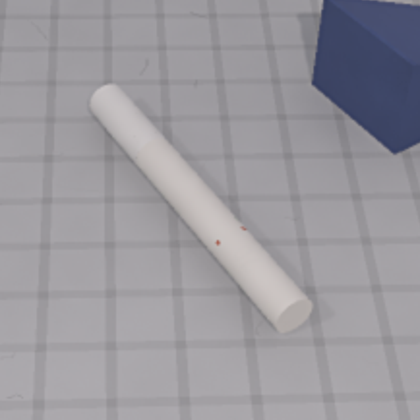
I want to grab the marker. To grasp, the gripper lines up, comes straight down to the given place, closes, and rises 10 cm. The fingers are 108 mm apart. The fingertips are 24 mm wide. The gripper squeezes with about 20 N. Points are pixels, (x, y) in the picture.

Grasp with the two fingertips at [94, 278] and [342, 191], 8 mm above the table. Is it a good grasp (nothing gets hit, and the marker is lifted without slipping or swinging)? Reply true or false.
true
